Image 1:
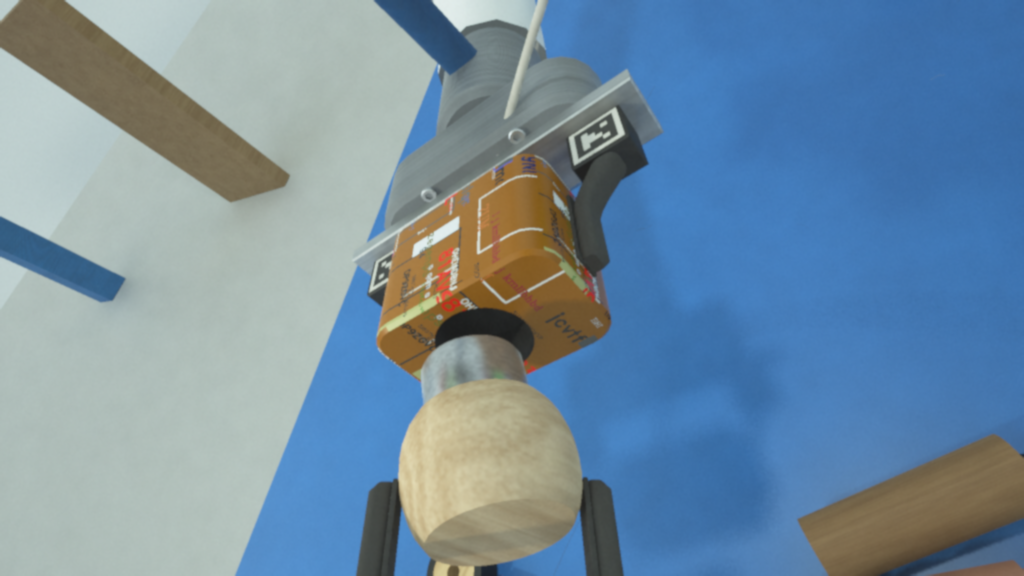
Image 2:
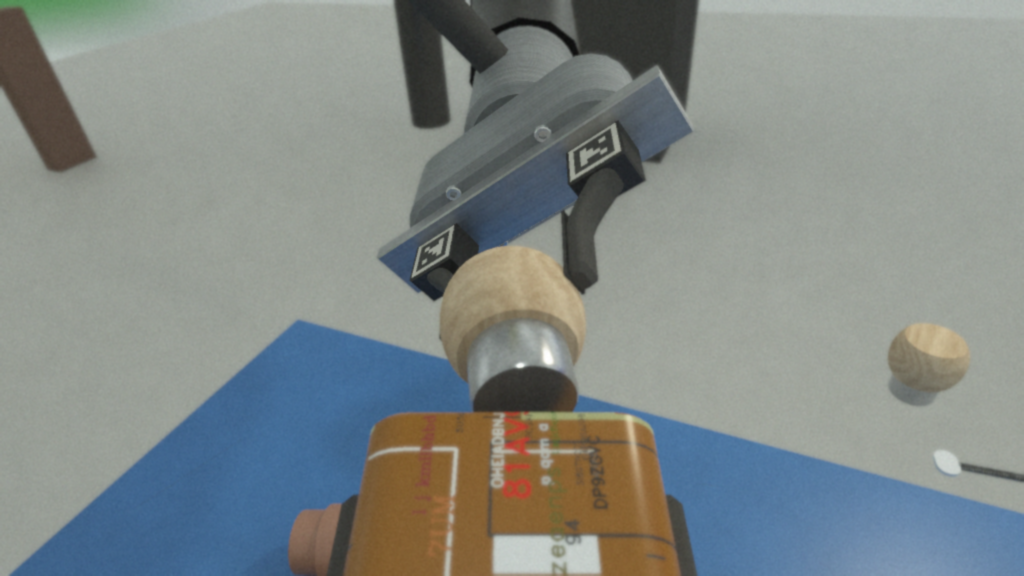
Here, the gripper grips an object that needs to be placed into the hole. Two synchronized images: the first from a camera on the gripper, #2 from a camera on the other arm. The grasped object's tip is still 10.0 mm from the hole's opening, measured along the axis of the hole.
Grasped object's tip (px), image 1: x=471, y=366
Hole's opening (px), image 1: x=484, y=343
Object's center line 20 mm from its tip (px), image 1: x=485, y=447
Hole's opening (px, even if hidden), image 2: x=525, y=459
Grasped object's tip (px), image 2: x=525, y=403
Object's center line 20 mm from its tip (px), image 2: x=514, y=336
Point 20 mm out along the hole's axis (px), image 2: x=524, y=375
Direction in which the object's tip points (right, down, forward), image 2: [0.10, 0.61, -0.79]
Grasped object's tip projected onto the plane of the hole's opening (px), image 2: x=526, y=447
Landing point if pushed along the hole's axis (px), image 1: x=472, y=333

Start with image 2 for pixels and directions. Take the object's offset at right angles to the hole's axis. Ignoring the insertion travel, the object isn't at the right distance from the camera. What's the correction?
Move it farther from the camera.

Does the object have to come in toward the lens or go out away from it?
out

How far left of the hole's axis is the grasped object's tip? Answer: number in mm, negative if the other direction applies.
-0.2

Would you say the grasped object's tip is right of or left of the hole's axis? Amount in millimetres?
0.2 mm right

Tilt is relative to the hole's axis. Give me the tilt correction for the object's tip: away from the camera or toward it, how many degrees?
Away from the camera, 8°

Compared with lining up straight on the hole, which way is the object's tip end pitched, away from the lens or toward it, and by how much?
Toward the lens, 8°
